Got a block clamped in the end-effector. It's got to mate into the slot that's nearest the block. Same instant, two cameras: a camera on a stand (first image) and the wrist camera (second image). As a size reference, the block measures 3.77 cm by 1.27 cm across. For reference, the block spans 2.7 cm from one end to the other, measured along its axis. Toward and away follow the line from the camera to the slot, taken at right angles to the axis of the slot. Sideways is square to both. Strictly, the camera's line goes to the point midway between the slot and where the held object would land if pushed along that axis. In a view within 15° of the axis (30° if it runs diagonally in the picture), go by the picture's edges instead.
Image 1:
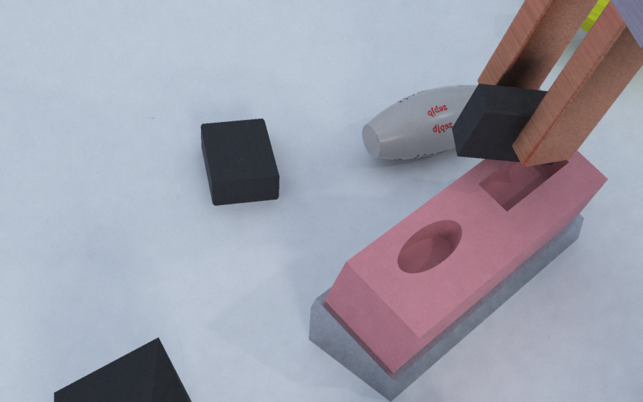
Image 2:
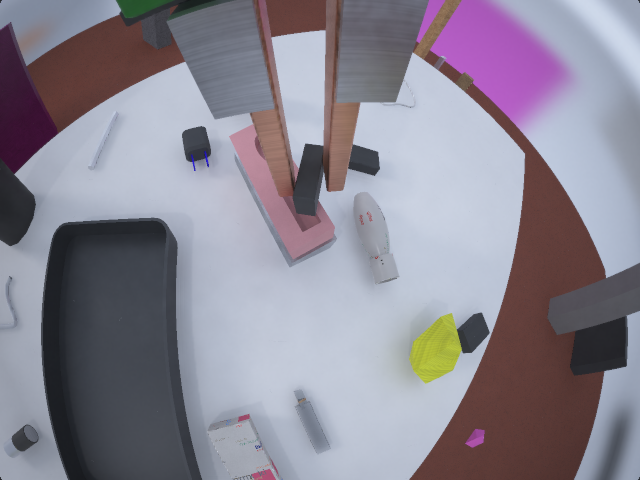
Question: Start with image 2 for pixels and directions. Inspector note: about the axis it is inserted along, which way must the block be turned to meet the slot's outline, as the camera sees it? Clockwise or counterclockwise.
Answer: counterclockwise
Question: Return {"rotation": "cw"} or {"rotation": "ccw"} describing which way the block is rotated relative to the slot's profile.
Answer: {"rotation": "cw"}
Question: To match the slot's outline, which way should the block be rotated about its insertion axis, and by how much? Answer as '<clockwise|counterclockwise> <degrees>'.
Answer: counterclockwise 39
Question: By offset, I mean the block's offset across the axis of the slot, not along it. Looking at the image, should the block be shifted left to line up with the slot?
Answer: Yes
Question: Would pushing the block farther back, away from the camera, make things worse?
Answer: Yes
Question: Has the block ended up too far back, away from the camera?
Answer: Yes
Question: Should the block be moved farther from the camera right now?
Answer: No
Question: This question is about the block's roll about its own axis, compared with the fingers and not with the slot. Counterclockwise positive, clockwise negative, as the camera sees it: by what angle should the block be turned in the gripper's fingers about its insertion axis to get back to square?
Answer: 16°
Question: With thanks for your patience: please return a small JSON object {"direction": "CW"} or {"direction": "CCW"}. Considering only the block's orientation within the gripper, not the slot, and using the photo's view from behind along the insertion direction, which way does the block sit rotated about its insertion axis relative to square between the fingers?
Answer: {"direction": "CW"}
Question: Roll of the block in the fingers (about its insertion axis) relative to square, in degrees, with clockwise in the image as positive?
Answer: 16°
